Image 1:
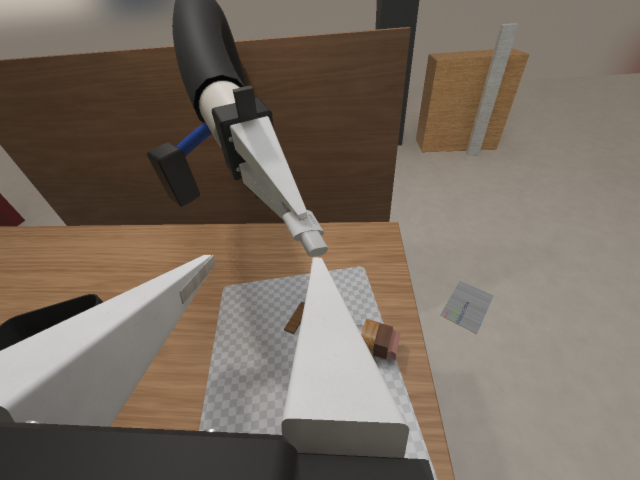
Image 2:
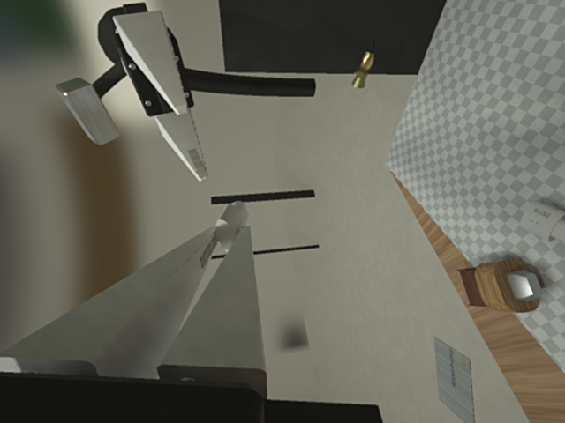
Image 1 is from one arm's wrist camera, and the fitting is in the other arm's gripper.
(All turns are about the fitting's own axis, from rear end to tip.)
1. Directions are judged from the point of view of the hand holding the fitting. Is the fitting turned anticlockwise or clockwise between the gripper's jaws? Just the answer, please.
anticlockwise

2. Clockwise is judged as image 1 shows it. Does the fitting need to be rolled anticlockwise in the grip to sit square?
yes

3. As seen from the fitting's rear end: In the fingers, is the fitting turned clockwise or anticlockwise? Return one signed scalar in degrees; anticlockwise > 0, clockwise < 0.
18

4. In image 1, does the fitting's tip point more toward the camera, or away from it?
toward
